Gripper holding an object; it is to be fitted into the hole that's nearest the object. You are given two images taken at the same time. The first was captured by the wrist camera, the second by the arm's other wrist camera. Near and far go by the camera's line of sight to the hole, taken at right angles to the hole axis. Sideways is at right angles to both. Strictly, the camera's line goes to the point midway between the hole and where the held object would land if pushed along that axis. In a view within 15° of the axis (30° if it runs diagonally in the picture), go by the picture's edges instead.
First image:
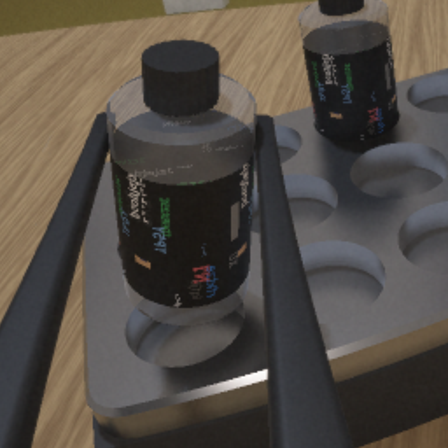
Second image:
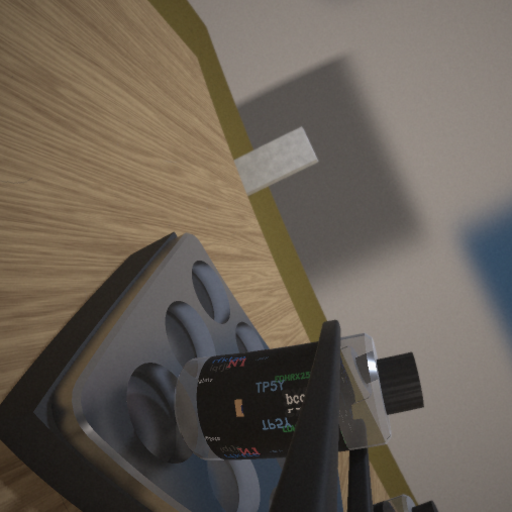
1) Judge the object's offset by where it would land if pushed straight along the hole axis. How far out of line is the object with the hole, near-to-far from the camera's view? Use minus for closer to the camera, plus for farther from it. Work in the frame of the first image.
+1 mm

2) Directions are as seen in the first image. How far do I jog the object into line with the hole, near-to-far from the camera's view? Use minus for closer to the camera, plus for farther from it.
-1 mm

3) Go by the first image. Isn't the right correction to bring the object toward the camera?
Yes

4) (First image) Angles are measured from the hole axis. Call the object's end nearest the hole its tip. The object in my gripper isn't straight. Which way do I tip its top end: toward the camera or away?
Away from the camera.

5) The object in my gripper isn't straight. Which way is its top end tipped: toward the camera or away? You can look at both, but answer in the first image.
Toward the camera.

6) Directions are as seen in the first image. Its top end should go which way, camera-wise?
Away from the camera.

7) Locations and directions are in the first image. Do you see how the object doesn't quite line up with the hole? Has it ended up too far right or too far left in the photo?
It's ended up too far right.

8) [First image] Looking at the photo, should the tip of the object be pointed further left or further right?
It should be pointed further right.

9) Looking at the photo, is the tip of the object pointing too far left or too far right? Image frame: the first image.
It's pointing too far left.

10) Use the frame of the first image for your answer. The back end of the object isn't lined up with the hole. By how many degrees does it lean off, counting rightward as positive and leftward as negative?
+11°
